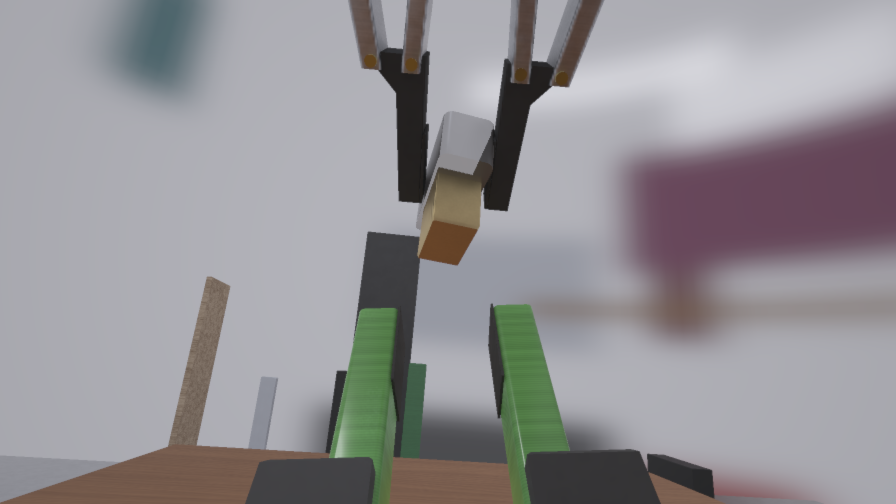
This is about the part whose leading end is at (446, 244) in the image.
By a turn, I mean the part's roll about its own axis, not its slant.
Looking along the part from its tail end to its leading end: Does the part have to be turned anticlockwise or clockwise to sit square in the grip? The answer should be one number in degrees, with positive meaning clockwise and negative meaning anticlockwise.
+12
